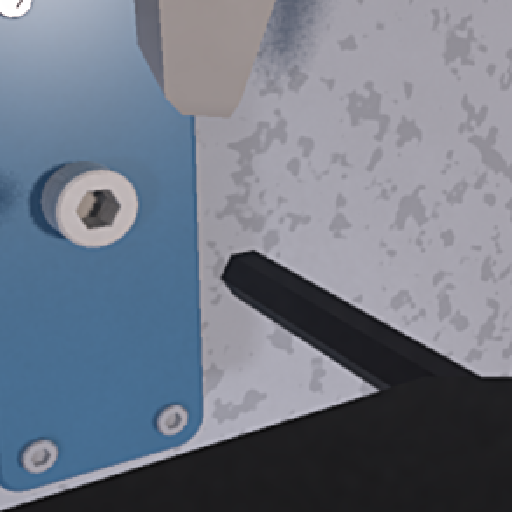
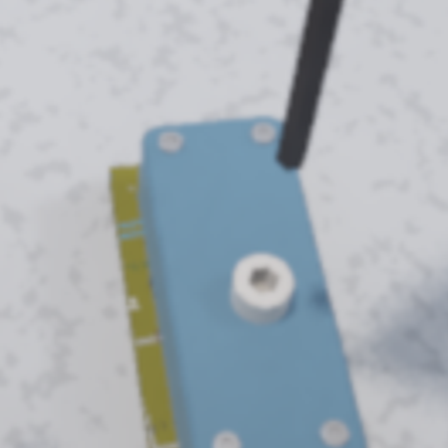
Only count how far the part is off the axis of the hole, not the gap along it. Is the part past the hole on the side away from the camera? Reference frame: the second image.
No
